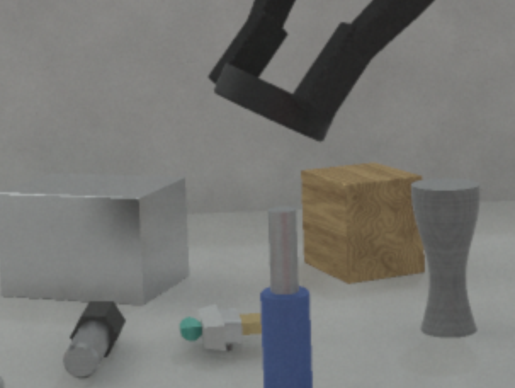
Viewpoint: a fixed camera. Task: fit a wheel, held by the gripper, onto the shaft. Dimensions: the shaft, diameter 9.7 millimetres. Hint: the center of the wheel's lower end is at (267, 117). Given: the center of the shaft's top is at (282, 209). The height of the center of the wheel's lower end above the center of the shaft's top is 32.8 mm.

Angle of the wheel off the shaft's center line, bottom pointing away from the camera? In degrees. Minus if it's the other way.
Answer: -6
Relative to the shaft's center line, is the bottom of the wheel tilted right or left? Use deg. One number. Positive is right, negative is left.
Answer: -27
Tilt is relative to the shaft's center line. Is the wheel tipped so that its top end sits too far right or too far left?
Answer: right
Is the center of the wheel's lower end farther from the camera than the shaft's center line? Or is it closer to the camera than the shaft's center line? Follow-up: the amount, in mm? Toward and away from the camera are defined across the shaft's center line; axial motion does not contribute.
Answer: Hard to tell from this view: probably between 15.0 mm closer and 2.0 mm closer. I'd look again from closer, or from another side.
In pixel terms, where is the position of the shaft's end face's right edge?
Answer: (296, 208)
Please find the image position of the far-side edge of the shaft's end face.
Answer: (281, 206)
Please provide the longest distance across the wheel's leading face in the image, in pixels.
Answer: 121
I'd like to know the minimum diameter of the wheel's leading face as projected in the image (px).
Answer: 3
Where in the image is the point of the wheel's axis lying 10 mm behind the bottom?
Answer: (280, 89)
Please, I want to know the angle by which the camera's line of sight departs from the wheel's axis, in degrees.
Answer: 89
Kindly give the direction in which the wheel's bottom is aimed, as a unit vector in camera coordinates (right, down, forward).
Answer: [-0.42, 0.91, 0.01]
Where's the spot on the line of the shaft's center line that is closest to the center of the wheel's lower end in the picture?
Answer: (278, 113)
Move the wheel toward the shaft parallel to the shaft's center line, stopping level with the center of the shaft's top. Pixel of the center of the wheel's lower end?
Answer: (270, 215)
